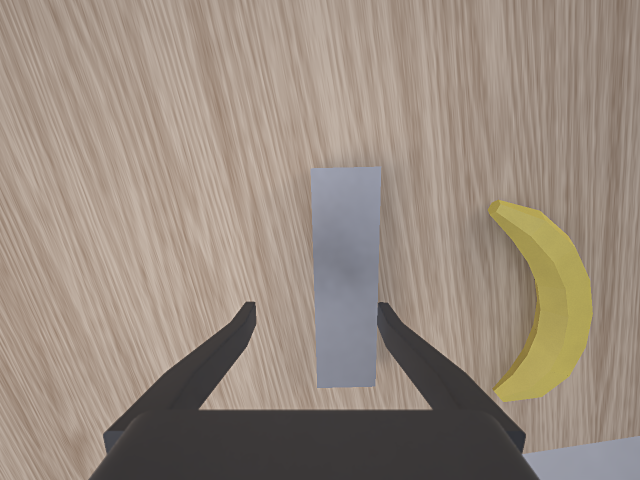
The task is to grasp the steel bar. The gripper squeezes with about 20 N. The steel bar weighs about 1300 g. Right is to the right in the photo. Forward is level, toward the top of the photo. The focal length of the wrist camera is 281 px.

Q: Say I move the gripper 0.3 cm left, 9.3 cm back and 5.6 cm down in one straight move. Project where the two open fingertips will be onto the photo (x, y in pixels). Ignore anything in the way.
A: (272, 382) and (354, 382)

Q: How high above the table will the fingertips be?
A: 0.1 cm

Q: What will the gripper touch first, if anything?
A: The steel bar

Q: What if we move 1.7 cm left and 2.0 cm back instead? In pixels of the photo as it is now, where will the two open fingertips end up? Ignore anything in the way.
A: (229, 344) and (347, 344)
